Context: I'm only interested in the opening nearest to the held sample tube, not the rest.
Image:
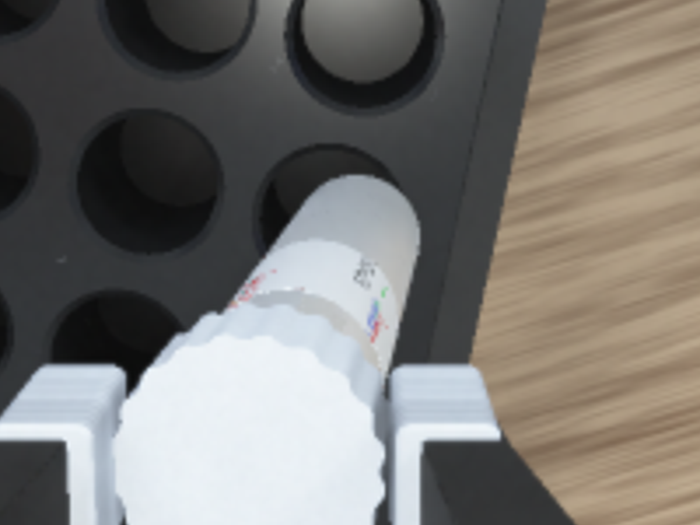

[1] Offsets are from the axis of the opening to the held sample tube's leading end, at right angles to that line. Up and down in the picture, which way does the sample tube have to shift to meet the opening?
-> Up
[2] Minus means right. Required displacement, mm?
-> 5.5 mm
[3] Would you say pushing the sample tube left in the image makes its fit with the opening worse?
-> No
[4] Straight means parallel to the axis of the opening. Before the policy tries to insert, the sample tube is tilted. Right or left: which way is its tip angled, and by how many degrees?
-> Right, 5 degrees
